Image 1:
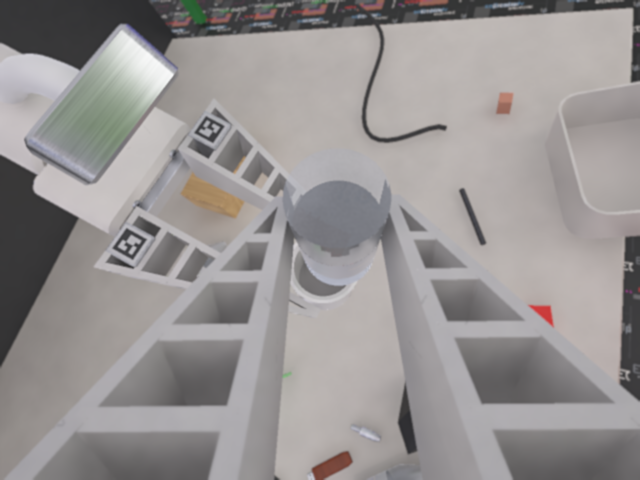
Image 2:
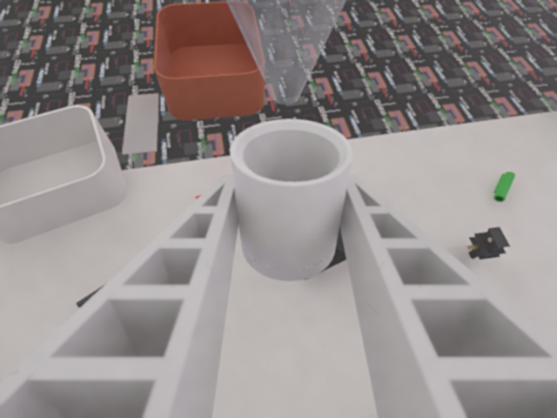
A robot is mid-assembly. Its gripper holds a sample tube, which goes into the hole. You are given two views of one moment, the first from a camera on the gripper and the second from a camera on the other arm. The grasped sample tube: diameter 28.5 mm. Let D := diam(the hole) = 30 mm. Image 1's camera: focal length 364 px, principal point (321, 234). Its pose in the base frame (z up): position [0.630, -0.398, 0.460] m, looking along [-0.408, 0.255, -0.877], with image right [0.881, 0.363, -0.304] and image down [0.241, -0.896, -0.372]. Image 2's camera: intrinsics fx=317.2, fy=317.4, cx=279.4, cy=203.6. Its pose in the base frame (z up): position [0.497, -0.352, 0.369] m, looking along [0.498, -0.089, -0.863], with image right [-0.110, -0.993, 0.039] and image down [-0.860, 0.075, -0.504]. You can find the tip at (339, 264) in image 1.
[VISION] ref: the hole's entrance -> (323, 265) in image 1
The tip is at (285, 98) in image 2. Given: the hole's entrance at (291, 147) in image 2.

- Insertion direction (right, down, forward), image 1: [0.02, 0.28, 0.96]
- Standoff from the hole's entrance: 12.2 mm
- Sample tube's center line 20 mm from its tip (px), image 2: (286, 24)
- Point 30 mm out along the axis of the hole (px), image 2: (294, 41)
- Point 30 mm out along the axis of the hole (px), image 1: (322, 251)
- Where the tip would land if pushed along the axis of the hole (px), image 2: (285, 134)
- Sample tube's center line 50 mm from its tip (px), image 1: (338, 230)
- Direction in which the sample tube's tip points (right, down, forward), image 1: [0.06, 0.31, 0.95]
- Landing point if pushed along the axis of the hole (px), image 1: (338, 269)

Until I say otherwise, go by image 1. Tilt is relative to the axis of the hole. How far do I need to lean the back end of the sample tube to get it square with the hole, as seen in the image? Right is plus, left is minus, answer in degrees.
2°

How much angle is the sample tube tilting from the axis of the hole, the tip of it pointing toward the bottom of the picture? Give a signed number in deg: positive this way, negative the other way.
2

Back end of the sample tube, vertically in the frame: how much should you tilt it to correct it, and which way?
2°, down

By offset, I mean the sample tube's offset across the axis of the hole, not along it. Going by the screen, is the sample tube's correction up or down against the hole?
The correction is up on the screen.

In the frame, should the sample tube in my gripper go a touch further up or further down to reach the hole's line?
up
